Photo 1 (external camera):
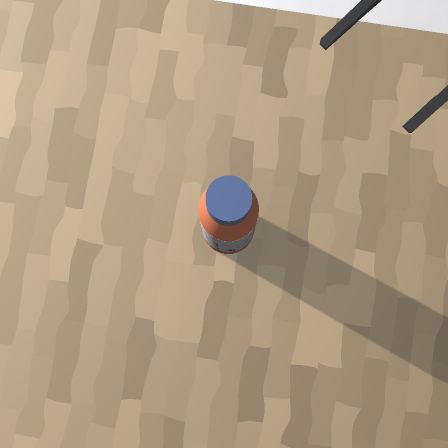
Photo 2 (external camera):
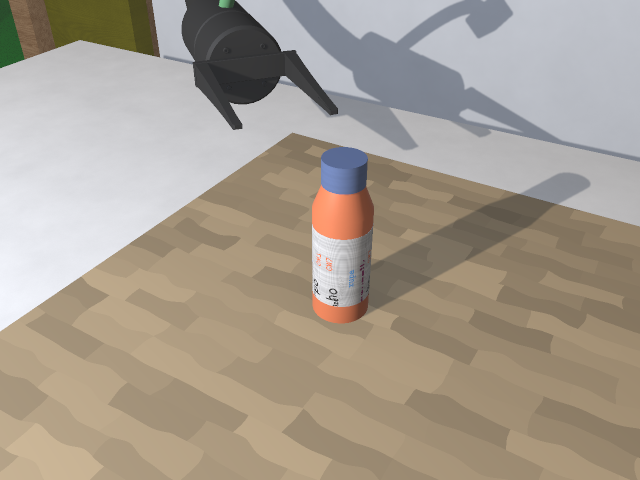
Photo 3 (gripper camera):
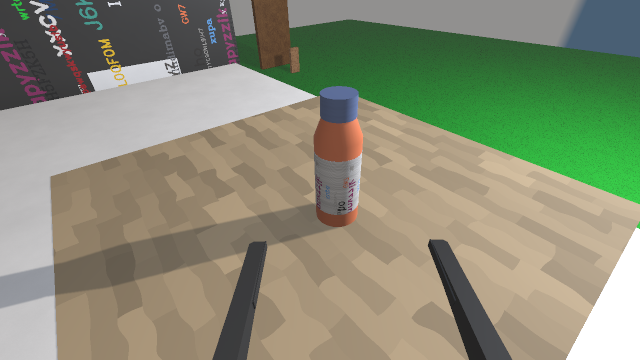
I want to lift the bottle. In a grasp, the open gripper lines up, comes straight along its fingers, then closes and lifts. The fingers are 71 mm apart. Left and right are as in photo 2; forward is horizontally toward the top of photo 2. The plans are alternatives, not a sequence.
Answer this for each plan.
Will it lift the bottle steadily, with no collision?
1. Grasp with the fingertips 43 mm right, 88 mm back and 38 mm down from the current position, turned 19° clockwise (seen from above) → No
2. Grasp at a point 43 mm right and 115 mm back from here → Yes
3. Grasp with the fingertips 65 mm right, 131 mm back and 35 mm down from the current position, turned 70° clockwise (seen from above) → No
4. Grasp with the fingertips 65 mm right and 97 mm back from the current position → No
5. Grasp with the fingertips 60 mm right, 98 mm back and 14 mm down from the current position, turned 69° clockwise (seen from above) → No
